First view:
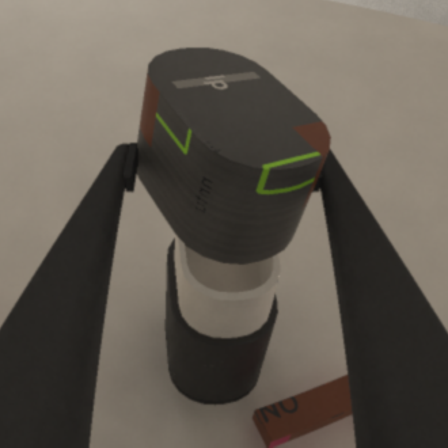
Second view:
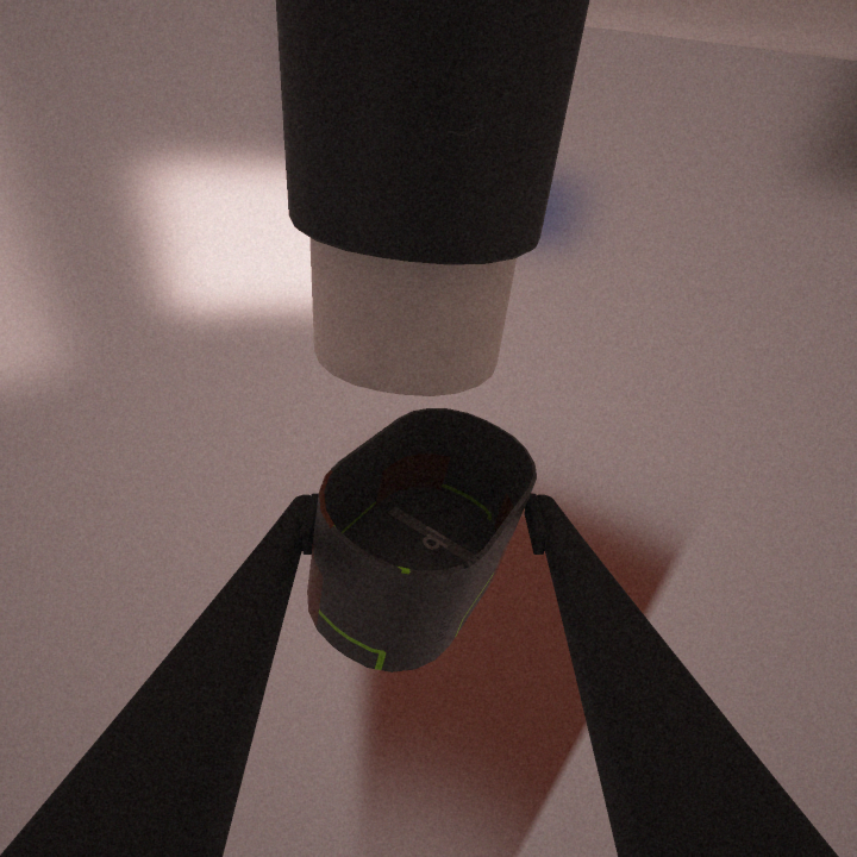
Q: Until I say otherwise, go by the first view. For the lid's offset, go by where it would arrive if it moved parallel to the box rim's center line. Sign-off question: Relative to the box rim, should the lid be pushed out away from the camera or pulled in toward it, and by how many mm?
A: Out away from the camera, 11.0 mm
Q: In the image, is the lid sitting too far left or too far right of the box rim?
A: Left
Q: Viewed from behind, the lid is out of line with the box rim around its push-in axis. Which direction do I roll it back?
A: Clockwise
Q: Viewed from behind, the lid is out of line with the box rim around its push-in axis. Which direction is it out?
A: Counterclockwise
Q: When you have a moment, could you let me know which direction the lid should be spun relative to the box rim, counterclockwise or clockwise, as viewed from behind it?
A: Clockwise
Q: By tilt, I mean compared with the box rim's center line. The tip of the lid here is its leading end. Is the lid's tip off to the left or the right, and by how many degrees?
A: The left, 6°
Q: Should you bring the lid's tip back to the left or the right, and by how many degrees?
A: The right, 6°
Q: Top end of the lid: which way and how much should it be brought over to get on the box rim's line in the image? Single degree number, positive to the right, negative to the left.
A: -6°
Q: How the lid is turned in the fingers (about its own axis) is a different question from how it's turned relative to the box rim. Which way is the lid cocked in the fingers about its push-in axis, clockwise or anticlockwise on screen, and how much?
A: anticlockwise, 31°
